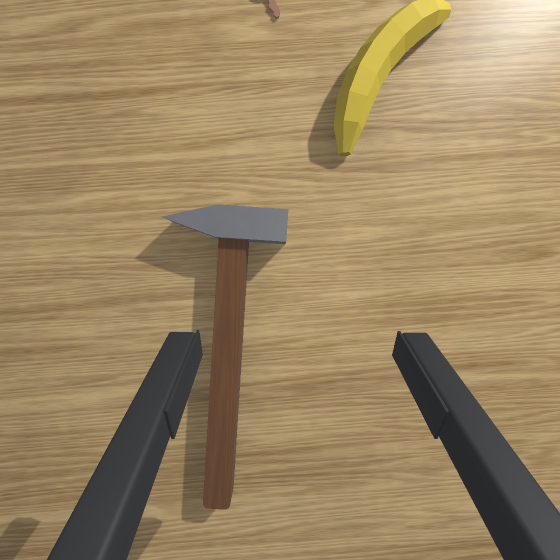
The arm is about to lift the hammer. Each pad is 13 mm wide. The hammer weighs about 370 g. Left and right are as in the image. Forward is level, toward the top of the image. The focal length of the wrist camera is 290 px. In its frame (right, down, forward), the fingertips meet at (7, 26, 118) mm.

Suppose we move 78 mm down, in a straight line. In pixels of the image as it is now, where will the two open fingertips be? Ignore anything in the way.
(231, 313) and (348, 313)

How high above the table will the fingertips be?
43 mm

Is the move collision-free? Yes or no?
Yes

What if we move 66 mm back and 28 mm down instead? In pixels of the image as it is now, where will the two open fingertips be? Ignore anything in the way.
(217, 454) and (370, 454)

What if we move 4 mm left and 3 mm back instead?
(190, 350) and (383, 351)

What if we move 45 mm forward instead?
(200, 231) and (396, 232)

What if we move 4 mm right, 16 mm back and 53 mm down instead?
(231, 346) and (364, 347)
